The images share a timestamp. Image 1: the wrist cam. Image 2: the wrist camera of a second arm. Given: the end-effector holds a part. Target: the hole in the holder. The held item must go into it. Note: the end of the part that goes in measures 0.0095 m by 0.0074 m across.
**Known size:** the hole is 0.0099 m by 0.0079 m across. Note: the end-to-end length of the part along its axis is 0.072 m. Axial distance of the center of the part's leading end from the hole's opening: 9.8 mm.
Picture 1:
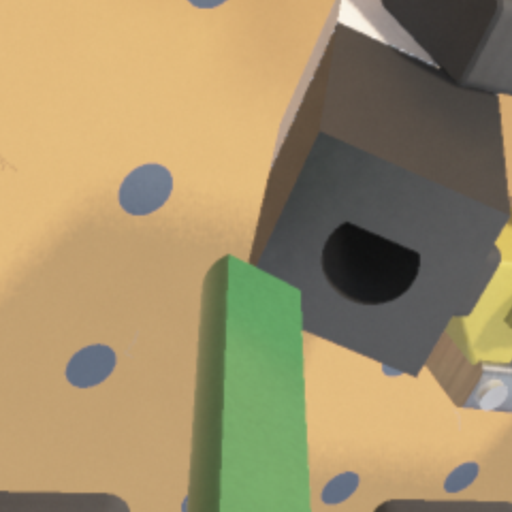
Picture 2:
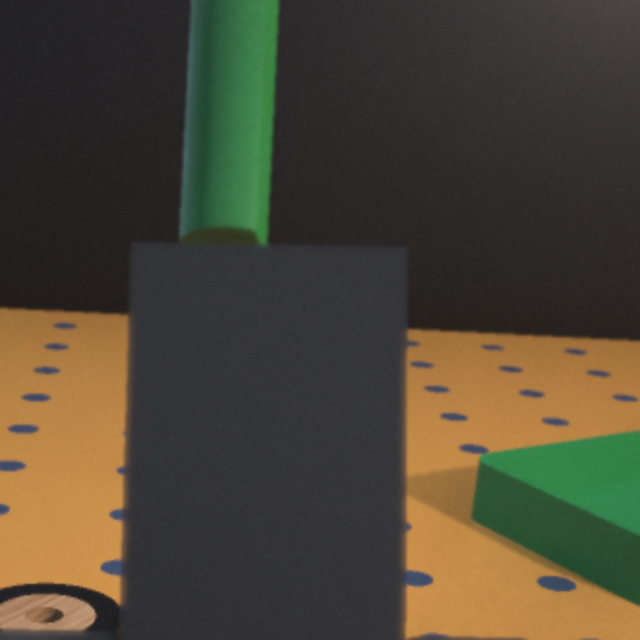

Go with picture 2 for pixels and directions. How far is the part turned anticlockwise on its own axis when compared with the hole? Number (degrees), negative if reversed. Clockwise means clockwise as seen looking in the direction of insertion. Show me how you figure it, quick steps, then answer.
Across its tip, its midline runs from (191, 246) to (271, 246)
Matched to the hole, that would run from (190, 244) to (272, 248)
So it's rolled about 7° clockwise
=> -7
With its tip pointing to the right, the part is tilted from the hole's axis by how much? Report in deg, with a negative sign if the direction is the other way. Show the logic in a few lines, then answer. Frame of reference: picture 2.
Tip at (231, 246)
20 mm back along its center line: (242, 29)
If it were straight, that would be at (235, 41)
The difference has a component of 6.4 px to the right
At about 10.83 px/mm, that's 6.4 / 10.83 = 0.6 mm
Its rear end leans asin(0.6 / 20) = 2° that way, so its tip points to the left
=> -2
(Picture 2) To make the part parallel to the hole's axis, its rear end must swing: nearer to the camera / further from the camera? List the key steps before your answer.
Tip at (231, 246)
20 mm back along its center line: (242, 29)
If it were straight, that would be at (235, 41)
The difference has a component of 12.8 px nearer to the camera
At about 6.73 px/mm, that's 12.8 / 6.73 = 1.9 mm
Its rear end leans asin(1.9 / 20) = 5° that way, so its tip points further from the camera
=> Further
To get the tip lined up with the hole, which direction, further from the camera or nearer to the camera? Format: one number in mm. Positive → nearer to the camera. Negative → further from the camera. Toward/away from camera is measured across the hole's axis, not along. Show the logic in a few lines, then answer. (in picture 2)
Picture 2: tip at (231, 246), hole at (268, 302)
Picture 1: tip at (250, 294), hole at (370, 261)
Let g be the gap along the axis, d the offset away from picture 2's camera, and s the offset to the right in picture 2
s ≈ -3.3 mm
In picture 2 it looks 4.8 mm out along the axis: 0.92 g - 0.4 d - 0.01 s = 4.8
In picture 1 it looks -11.1 mm across the axis (right is positive): -0.94 d + 0.35 s = -11.1
Solving: g = 9.8 mm, d = 10.6 mm
=> 10.6
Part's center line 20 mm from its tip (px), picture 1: (249, 409)
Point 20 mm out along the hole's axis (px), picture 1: (362, 363)
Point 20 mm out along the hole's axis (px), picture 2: (272, 73)
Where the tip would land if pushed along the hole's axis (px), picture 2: (229, 350)
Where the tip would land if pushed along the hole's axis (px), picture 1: (260, 248)
